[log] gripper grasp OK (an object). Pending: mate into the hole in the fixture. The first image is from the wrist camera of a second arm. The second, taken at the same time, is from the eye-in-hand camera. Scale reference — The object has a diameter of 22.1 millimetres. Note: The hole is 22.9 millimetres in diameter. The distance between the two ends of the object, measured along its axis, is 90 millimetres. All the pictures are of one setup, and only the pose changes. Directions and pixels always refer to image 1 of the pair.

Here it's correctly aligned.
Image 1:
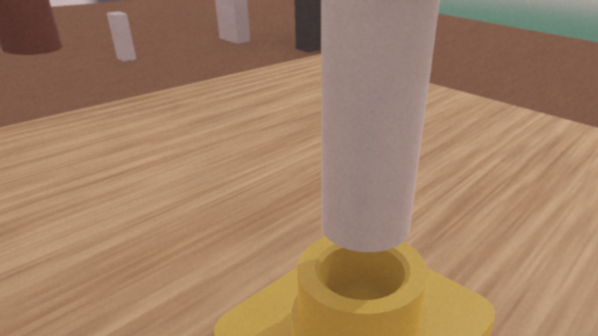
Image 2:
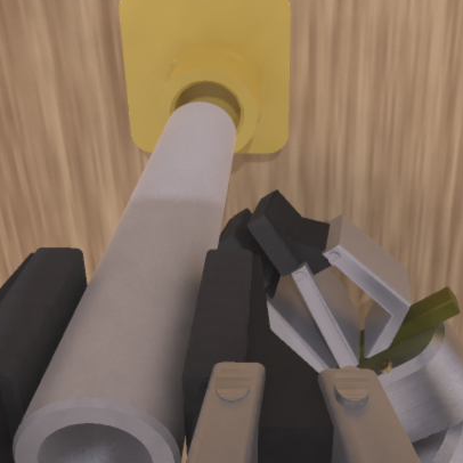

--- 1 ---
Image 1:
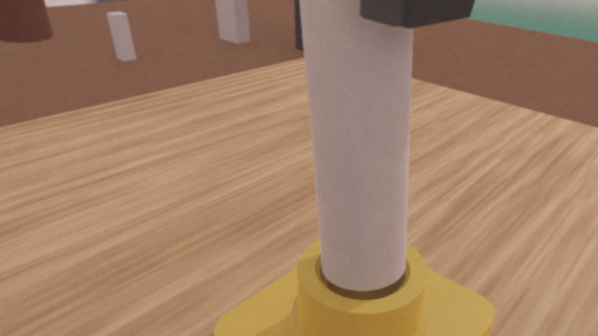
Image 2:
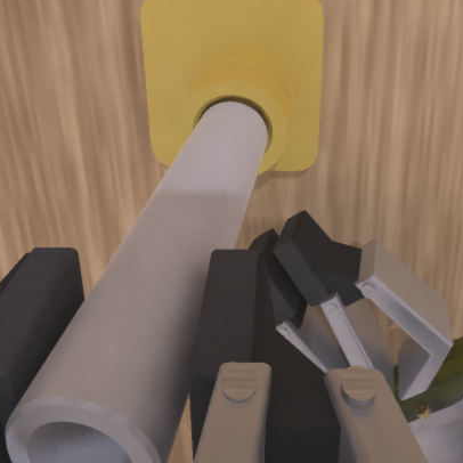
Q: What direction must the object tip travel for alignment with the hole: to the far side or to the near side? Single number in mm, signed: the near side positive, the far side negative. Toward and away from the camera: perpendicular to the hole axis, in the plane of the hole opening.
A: -0.2
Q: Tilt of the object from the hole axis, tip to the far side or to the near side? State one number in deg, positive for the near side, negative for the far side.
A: 3
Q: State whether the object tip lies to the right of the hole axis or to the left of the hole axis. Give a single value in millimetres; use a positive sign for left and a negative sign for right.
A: -0.2
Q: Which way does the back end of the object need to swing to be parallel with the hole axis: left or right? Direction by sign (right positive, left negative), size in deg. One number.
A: 4
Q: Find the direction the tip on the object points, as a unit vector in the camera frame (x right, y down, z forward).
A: [0.01, 0.86, 0.50]
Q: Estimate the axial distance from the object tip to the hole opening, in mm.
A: 1.1 mm

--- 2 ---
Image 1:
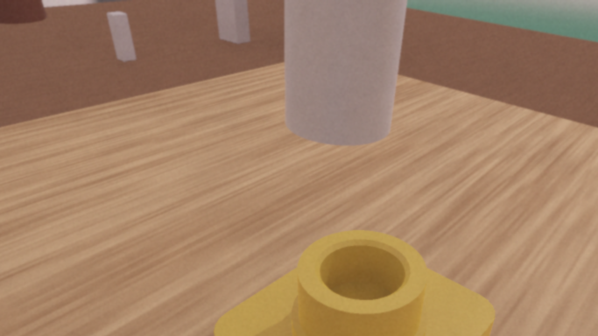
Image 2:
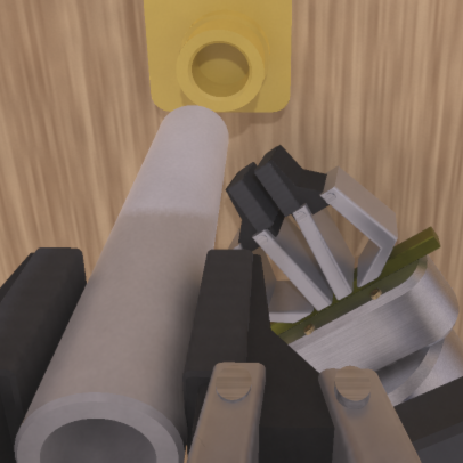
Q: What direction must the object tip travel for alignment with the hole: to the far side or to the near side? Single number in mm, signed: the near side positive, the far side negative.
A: -2.9
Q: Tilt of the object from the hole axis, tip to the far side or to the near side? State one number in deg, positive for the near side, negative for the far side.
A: 0
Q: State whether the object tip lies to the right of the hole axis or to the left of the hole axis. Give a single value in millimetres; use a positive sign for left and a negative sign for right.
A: 7.2
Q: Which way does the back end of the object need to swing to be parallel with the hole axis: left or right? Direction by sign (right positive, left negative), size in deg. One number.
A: -2
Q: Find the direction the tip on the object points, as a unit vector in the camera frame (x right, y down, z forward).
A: [-0.10, 0.83, 0.55]
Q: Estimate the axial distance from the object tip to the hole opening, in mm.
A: 40.9 mm

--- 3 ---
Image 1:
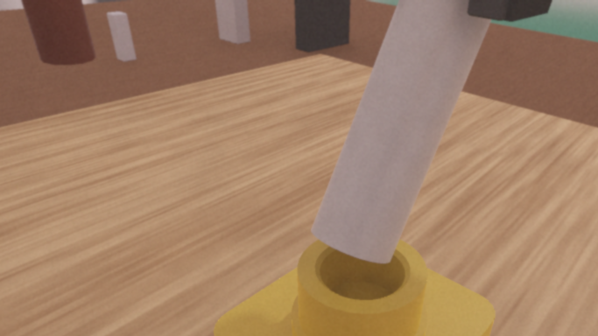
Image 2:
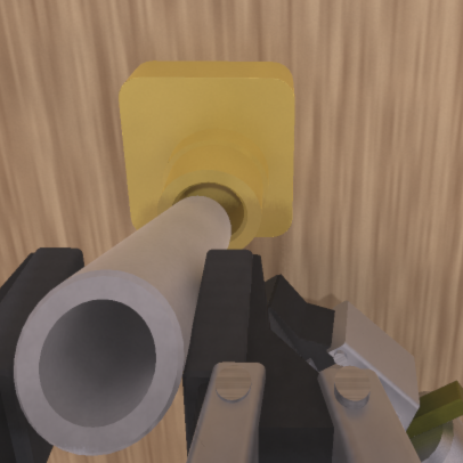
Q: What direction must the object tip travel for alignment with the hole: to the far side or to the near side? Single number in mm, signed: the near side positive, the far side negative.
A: 1.0
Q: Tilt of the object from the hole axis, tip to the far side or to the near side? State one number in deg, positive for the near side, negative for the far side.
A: 23
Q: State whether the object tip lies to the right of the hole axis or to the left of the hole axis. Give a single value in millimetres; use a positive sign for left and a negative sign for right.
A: 3.4
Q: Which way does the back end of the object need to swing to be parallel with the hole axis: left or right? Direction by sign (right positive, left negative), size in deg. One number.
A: -18
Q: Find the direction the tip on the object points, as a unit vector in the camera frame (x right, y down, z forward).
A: [-0.37, 0.91, 0.16]
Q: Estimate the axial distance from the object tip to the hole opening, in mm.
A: 6.5 mm

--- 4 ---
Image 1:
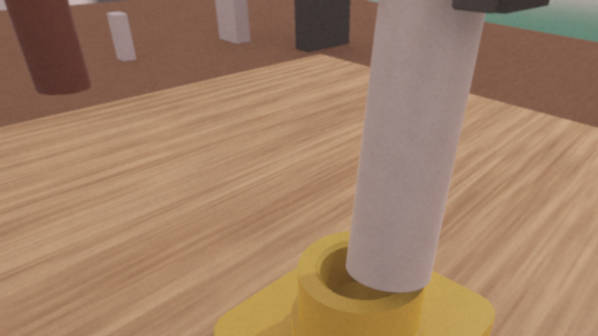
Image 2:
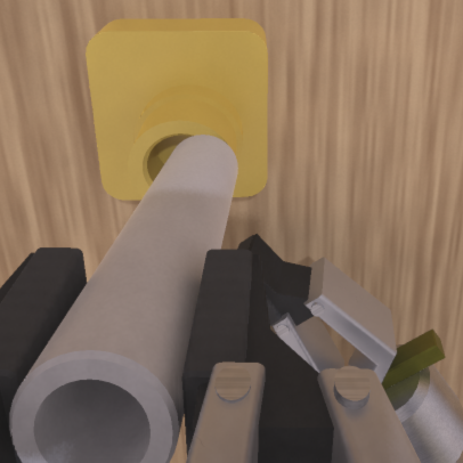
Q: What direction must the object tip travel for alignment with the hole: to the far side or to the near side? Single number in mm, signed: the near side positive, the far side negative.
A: -2.9
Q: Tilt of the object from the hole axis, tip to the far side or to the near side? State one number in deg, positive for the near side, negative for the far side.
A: 11
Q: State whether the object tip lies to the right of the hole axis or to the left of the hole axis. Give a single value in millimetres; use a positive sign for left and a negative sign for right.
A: -6.7
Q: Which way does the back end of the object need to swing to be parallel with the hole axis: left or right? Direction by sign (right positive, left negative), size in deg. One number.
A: -3
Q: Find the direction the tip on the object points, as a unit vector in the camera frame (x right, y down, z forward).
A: [-0.13, 0.92, 0.38]
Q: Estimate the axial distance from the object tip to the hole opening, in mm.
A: 2.4 mm

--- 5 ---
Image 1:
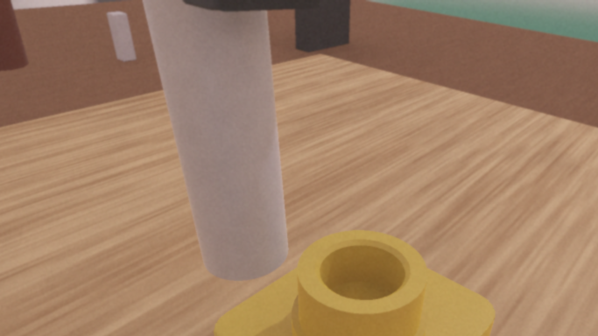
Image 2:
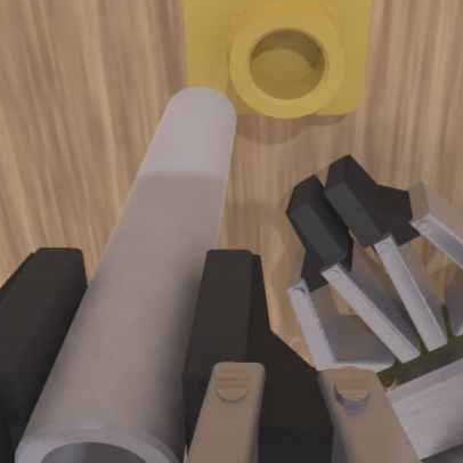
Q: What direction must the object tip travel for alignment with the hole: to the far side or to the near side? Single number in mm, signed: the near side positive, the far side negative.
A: 7.2
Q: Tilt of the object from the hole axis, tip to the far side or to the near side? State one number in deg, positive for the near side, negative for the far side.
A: -1
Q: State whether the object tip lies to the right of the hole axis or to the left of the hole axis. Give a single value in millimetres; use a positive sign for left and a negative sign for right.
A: 30.6
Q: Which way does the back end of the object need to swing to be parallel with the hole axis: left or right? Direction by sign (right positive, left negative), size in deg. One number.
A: 2
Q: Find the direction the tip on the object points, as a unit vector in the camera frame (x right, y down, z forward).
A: [-0.04, 0.82, 0.57]
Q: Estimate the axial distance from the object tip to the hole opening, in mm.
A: 0.6 mm
